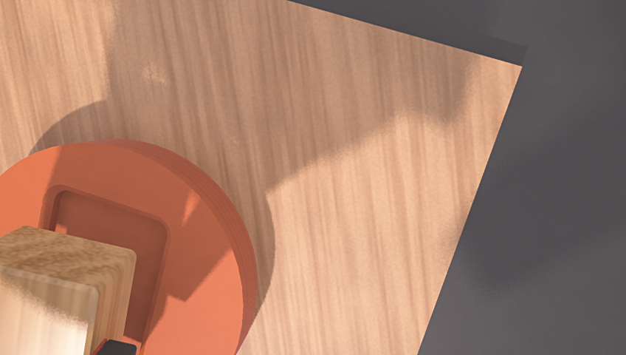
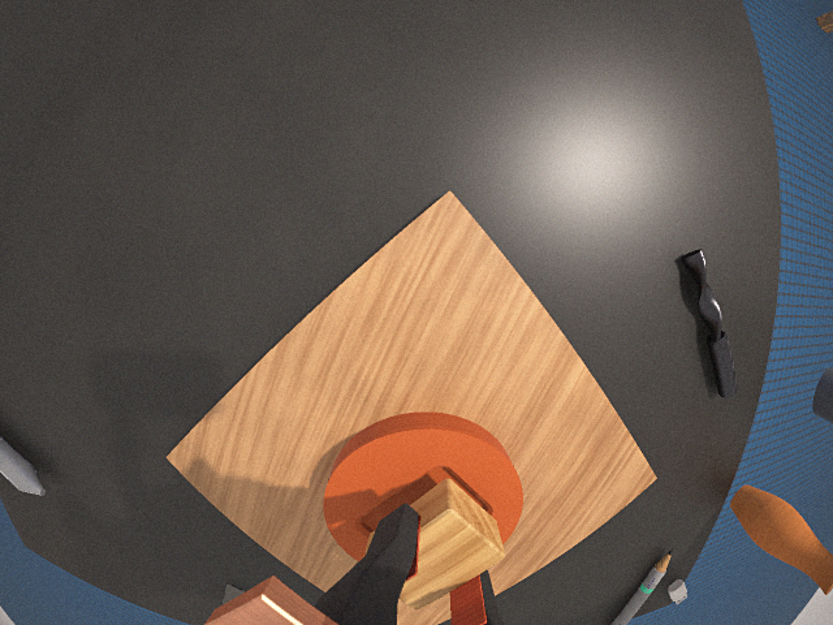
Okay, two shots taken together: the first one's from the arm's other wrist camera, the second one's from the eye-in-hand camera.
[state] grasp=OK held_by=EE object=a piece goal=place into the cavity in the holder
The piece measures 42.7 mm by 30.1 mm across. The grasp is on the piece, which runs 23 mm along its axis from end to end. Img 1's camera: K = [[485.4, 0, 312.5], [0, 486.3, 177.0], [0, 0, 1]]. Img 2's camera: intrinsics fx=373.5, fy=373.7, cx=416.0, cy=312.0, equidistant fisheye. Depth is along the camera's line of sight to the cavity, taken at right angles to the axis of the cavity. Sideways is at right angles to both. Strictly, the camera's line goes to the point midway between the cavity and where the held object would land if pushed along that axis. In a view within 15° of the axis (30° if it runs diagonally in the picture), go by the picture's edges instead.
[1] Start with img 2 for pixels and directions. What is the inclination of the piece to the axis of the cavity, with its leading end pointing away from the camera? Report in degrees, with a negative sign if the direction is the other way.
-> +7
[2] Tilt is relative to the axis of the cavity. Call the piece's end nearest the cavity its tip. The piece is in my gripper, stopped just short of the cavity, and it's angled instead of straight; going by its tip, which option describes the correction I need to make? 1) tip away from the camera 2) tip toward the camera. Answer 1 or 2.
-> 2
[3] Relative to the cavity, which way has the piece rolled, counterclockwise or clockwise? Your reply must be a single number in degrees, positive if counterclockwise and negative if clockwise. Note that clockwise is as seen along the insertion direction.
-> +2
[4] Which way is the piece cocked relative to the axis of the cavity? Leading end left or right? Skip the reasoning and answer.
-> right
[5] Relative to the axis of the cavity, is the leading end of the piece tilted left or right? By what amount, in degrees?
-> right, 4°
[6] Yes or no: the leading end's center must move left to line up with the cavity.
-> yes
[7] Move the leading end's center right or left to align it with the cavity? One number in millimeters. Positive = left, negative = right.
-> +3.1
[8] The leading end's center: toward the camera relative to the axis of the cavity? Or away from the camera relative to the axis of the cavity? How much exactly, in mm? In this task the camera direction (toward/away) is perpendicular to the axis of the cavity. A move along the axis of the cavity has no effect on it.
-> toward, 2.4 mm
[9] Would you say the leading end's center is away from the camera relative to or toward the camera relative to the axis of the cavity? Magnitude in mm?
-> toward, 2.4 mm
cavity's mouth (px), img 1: (92, 285)
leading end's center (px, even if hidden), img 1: (69, 311)
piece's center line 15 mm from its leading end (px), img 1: (37, 342)
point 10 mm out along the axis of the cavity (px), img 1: (69, 299)
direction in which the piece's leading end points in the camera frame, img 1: [0.01, -0.21, 0.98]
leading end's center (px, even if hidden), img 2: (432, 529)
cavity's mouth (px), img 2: (423, 520)
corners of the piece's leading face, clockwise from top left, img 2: (371, 534), (447, 478), (494, 521), (418, 572)
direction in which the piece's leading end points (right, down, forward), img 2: [0.04, -0.05, 1.00]
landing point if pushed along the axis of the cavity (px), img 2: (430, 515)
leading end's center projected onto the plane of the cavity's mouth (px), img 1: (89, 297)
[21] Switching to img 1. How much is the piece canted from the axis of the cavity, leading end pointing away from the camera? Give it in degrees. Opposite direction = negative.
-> +4
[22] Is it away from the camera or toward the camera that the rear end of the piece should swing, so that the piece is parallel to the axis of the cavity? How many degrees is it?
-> away, 4°
